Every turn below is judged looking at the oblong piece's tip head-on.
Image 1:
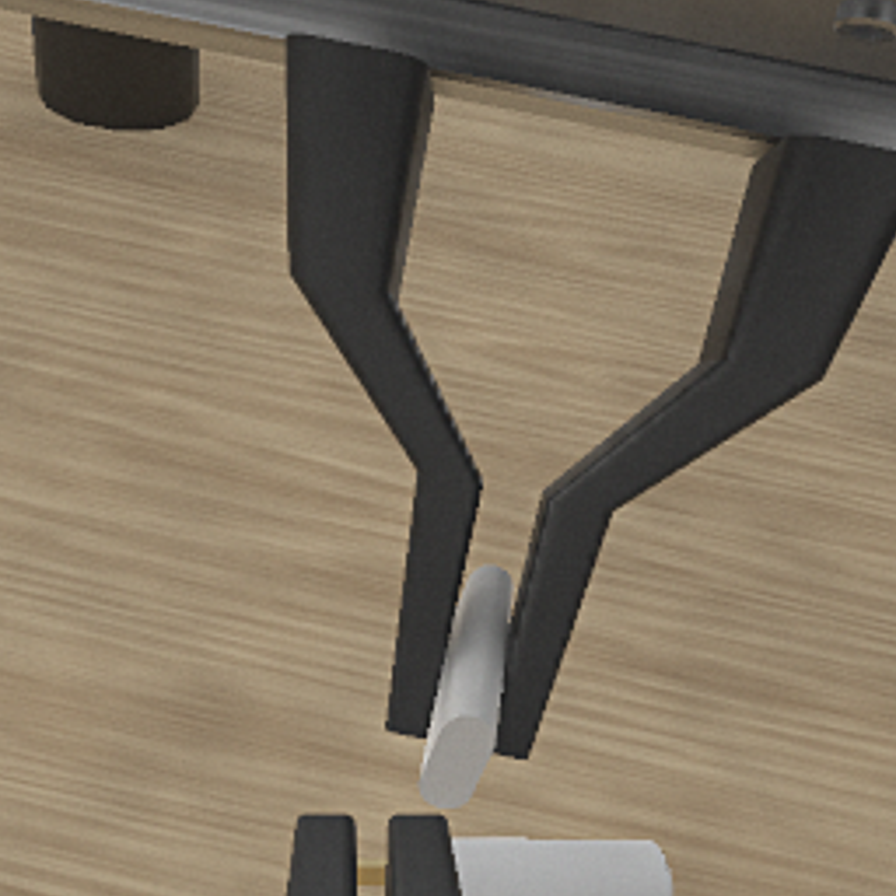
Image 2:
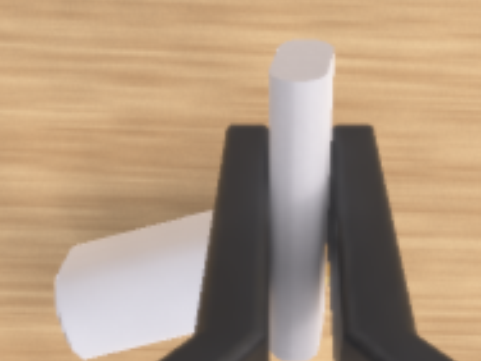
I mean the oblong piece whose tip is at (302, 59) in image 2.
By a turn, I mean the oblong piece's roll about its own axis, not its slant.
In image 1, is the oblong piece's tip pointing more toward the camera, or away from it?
Toward

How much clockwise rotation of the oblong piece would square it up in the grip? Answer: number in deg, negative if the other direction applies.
-9
